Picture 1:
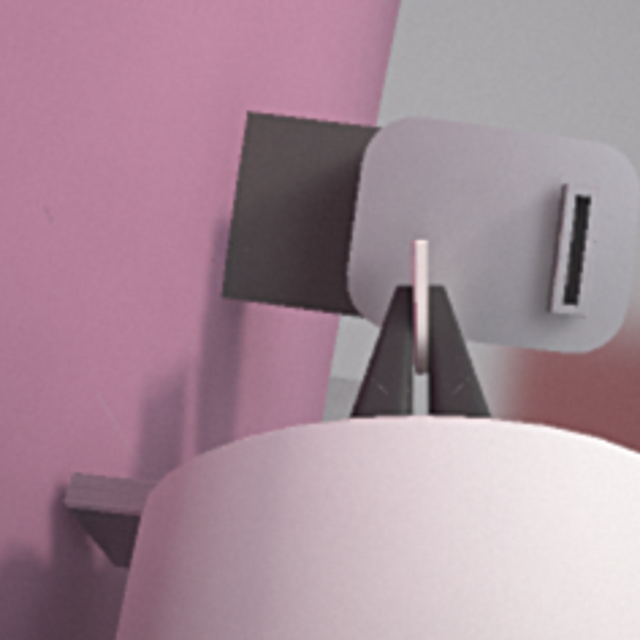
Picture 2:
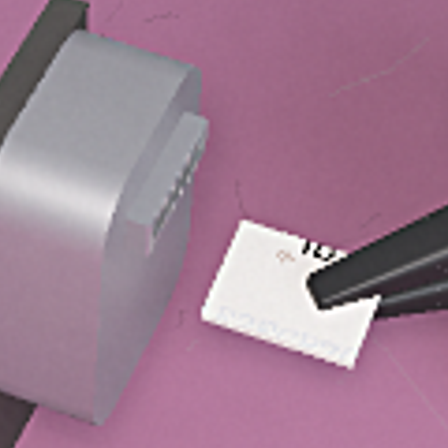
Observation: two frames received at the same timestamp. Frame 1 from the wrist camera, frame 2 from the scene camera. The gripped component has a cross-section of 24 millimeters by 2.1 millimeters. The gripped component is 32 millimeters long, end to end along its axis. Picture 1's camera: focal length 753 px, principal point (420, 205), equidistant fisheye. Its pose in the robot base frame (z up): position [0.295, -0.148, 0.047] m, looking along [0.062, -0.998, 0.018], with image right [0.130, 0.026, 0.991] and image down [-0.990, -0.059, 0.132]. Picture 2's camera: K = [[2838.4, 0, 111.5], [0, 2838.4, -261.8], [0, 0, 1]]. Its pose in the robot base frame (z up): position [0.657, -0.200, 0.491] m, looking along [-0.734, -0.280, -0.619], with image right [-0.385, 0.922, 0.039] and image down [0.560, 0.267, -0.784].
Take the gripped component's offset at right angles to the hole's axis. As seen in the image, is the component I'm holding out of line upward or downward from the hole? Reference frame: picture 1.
downward

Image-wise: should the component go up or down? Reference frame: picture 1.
Up

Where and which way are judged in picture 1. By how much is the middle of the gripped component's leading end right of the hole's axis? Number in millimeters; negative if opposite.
-37.3

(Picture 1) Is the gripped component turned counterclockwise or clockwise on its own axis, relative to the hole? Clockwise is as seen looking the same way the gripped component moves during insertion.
Counterclockwise

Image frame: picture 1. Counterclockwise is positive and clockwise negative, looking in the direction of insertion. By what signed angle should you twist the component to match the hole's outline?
-8°

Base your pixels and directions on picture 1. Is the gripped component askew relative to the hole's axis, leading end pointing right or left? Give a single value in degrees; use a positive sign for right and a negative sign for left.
-1
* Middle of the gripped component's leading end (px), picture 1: (415, 295)
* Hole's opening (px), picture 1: (577, 250)
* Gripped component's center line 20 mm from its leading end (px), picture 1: (419, 302)
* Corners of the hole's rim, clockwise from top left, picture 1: (575, 194), (591, 196), (578, 306), (562, 304)
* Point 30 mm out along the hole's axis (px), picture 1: (613, 250)
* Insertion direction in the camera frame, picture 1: [-0.03, 0.06, 1.00]
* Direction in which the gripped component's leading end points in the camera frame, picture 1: [-0.04, 0.05, 1.00]
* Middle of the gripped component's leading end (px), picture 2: (221, 268)
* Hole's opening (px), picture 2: (178, 187)
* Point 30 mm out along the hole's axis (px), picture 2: (326, 236)
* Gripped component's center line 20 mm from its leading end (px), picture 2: (314, 298)
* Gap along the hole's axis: 5.7 mm
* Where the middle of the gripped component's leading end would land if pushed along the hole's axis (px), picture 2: (195, 259)
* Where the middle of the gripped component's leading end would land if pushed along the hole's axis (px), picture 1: (415, 293)

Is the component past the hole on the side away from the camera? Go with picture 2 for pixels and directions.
Yes

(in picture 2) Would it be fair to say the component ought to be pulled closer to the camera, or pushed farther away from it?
pulled

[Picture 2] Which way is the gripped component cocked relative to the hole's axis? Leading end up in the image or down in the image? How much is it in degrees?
1° down
